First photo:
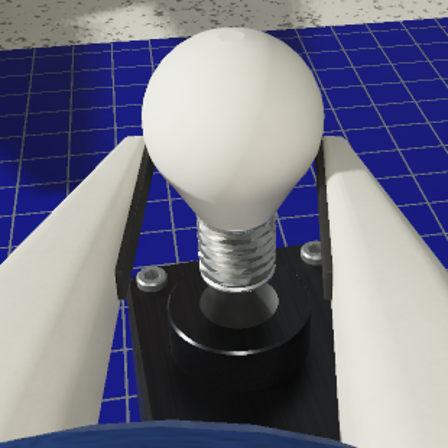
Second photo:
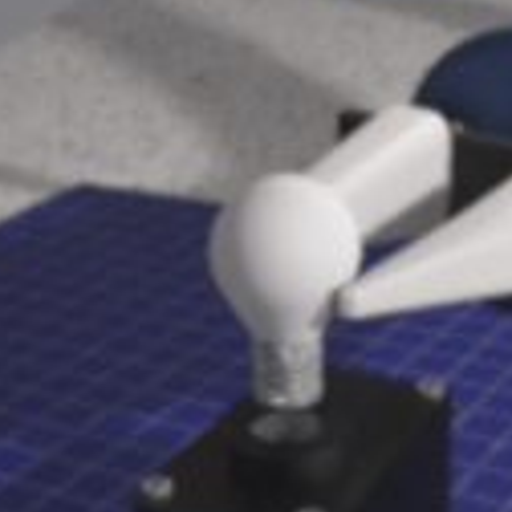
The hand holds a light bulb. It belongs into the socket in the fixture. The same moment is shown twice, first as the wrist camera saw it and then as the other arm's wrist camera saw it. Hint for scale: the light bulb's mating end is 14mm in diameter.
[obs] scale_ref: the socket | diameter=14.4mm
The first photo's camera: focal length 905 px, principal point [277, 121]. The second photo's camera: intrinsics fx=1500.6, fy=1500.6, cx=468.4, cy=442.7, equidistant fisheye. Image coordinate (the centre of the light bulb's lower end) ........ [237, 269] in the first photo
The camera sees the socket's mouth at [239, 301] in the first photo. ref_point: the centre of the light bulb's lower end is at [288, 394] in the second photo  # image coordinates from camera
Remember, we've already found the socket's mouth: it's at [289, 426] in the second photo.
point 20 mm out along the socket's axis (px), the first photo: [236, 212]
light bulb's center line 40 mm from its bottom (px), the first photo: [232, 71]
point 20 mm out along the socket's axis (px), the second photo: [286, 338]
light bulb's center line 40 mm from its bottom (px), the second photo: [283, 208]
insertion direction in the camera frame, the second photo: [-0.02, 0.89, 0.46]
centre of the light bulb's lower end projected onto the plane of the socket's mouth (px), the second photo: [289, 426]
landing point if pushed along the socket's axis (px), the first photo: [238, 301]
